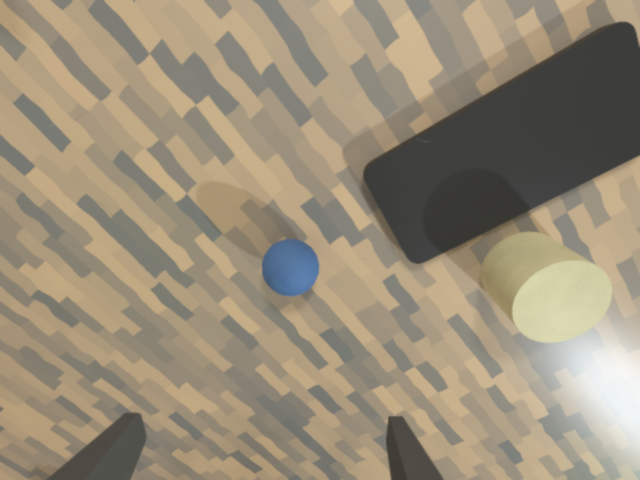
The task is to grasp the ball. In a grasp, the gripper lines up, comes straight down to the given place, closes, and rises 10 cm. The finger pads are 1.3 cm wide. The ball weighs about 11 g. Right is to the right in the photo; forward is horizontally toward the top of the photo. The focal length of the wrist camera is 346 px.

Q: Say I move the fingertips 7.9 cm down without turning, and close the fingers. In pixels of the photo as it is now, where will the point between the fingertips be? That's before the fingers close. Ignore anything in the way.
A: [286, 303]

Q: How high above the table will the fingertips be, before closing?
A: 2.6 cm

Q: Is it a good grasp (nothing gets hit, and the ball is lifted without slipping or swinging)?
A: No

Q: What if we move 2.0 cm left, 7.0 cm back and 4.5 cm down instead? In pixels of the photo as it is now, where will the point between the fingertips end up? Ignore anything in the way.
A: [249, 446]

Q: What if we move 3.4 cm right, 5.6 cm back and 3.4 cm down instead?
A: [349, 449]

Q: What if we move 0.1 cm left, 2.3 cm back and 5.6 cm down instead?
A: [283, 363]

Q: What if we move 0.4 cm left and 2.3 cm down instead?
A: [264, 377]

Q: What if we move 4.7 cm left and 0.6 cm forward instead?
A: [130, 412]

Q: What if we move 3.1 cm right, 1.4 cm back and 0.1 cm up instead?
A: [353, 456]

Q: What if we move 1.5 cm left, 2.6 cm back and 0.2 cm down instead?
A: [231, 469]
